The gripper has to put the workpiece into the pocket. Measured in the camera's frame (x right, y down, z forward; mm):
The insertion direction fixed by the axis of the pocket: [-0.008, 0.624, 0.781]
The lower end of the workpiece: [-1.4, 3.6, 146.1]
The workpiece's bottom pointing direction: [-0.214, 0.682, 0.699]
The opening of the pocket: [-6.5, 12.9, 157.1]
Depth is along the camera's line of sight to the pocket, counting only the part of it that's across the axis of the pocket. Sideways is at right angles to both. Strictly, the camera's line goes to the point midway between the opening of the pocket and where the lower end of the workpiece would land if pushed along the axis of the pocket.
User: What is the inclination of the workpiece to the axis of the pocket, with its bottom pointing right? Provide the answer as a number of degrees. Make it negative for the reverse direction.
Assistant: -12
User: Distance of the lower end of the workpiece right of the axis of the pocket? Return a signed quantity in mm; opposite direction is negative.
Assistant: 5
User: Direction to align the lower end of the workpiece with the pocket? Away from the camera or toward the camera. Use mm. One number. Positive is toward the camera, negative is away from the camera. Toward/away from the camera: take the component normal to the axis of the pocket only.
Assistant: 0
